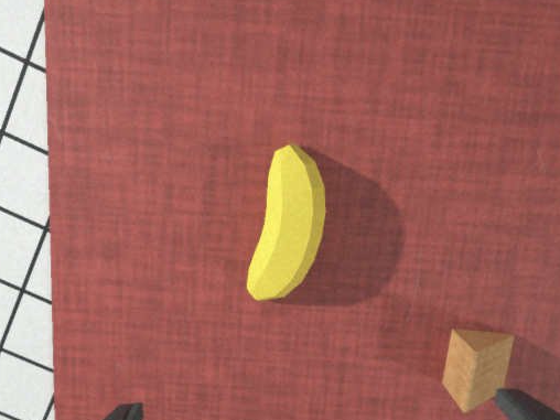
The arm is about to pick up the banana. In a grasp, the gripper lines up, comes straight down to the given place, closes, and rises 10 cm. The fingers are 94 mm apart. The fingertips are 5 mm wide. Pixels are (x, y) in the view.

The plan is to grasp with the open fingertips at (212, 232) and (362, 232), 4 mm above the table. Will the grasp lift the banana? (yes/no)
yes
